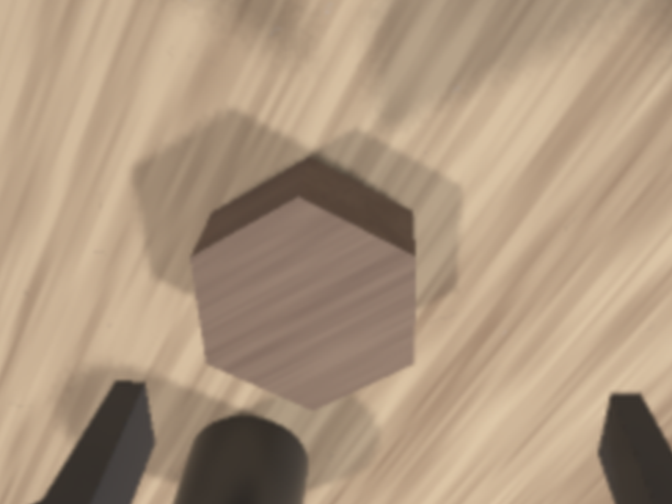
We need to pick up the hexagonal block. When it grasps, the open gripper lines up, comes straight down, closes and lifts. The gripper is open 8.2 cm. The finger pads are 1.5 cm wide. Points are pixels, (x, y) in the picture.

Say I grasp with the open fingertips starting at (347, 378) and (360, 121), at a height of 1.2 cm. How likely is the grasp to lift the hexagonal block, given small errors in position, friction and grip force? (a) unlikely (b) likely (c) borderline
c
